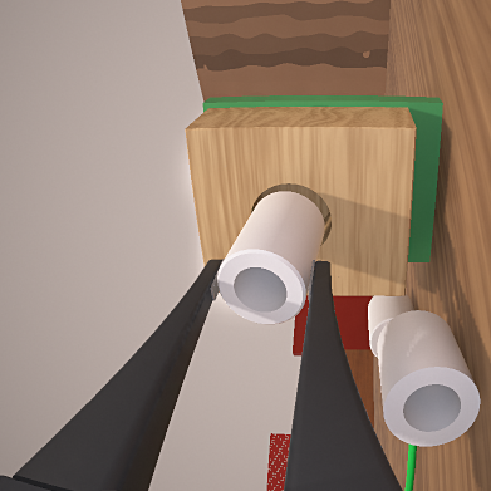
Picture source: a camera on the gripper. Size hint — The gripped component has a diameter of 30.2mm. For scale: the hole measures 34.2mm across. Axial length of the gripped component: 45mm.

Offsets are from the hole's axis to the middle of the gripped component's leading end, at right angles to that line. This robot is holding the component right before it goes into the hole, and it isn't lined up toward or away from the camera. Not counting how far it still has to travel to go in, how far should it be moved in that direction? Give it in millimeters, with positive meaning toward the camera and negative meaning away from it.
-1.3 mm
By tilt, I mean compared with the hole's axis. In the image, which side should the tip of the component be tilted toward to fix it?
Left
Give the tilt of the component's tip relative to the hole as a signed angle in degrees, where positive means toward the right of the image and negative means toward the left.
+4.3°
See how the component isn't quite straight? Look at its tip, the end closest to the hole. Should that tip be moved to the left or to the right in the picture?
Left
